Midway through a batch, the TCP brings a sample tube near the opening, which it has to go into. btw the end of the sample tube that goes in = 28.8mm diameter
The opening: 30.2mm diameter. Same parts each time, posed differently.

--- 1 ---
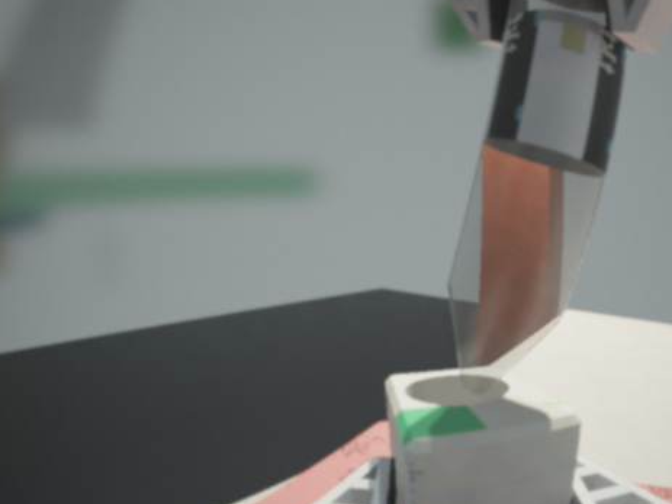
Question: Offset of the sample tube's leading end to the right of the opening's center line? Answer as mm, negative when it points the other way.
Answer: 4.8

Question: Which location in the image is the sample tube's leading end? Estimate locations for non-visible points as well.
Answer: (474, 385)

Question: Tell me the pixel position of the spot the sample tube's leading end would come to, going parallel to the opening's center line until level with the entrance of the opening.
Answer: (474, 391)

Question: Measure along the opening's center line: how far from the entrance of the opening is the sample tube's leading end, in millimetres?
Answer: 1.7 mm

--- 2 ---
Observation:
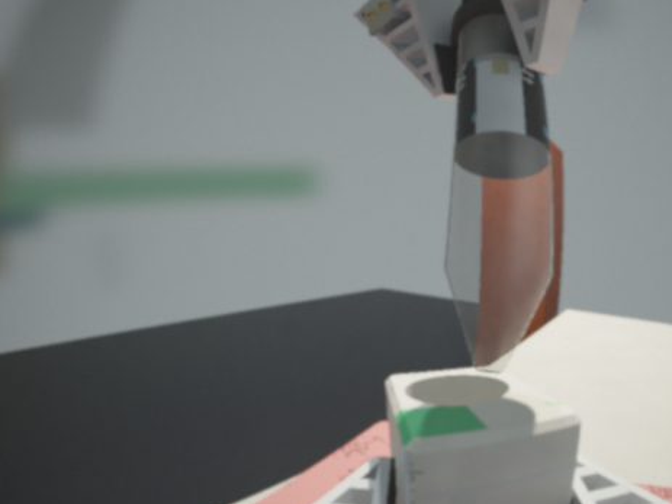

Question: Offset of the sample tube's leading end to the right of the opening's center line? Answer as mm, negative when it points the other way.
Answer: 8.7

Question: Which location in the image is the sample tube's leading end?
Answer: (488, 371)

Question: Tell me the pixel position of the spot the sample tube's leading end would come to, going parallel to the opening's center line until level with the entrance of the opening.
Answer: (488, 394)

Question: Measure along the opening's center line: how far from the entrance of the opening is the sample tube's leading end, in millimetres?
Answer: 6.2 mm

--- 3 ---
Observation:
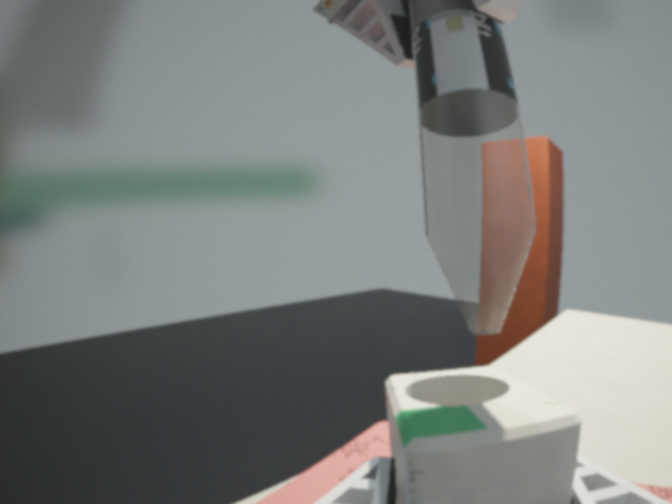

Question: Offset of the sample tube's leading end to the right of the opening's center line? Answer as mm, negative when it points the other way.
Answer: 8.0

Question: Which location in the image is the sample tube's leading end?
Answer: (485, 332)

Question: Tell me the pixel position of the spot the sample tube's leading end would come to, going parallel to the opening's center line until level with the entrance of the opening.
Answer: (486, 392)

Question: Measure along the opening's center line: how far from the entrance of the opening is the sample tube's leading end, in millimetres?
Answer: 16.4 mm

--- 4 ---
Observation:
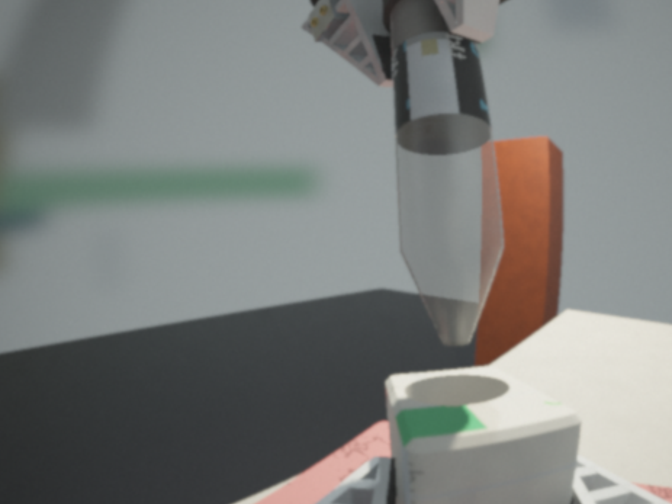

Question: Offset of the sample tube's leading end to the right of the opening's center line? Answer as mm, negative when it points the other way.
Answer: 0.0

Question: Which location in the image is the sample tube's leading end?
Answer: (455, 343)

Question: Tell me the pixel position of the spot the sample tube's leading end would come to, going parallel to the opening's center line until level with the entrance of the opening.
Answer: (457, 387)

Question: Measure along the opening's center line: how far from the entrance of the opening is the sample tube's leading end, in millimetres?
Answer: 12.9 mm

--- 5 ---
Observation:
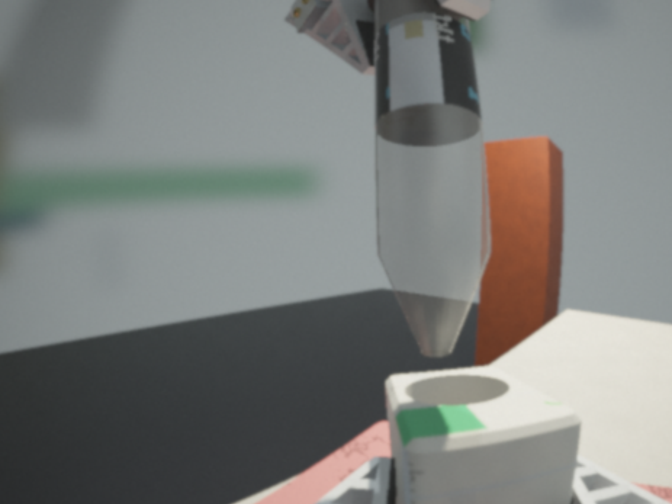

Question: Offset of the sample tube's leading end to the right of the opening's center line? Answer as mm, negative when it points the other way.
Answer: -5.4

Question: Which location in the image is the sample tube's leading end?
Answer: (436, 353)

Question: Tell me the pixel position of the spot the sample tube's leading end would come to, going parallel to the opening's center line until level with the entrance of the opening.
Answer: (437, 394)

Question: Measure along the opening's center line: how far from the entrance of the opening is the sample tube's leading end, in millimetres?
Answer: 11.5 mm

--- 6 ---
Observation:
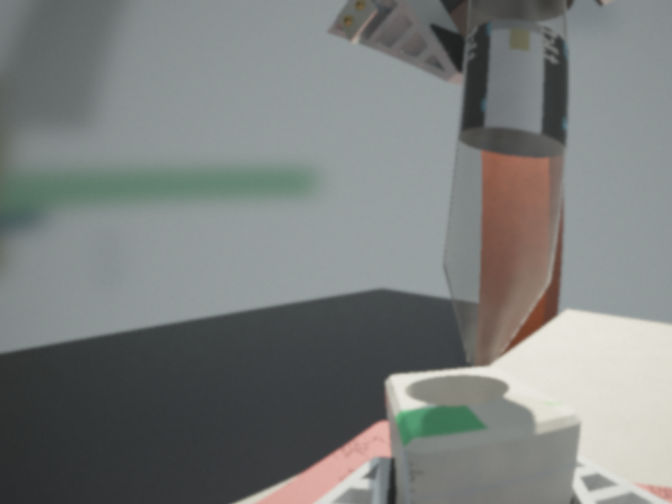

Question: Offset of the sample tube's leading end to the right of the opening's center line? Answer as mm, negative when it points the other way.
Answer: 6.7

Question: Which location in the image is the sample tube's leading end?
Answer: (480, 362)

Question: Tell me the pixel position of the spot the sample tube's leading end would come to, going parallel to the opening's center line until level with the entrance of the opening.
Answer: (480, 385)

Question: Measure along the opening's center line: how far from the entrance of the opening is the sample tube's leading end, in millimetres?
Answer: 6.9 mm

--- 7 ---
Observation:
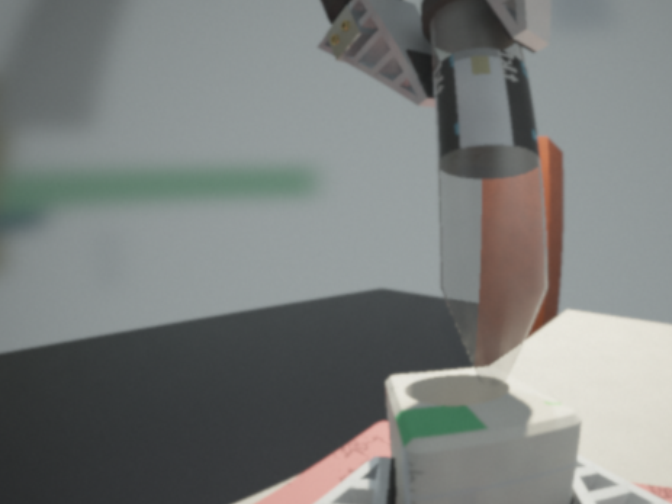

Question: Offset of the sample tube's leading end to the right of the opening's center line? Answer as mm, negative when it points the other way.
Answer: 10.0

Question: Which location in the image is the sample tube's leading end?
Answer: (492, 381)

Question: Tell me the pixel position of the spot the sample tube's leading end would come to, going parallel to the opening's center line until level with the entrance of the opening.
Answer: (492, 388)

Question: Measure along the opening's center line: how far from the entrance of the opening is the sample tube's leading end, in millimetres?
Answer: 2.0 mm

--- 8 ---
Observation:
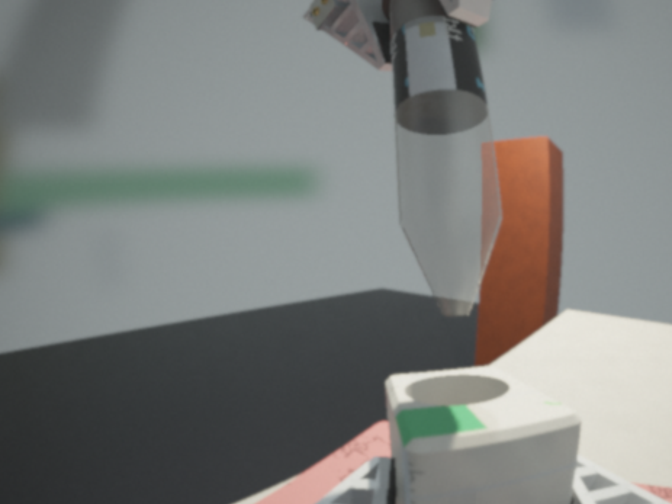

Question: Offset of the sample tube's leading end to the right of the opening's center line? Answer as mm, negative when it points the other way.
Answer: 0.2

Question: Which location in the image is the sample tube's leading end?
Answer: (455, 314)

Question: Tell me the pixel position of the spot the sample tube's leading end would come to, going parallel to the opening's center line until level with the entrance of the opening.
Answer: (457, 387)

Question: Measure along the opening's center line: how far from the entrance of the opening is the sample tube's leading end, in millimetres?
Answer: 20.9 mm
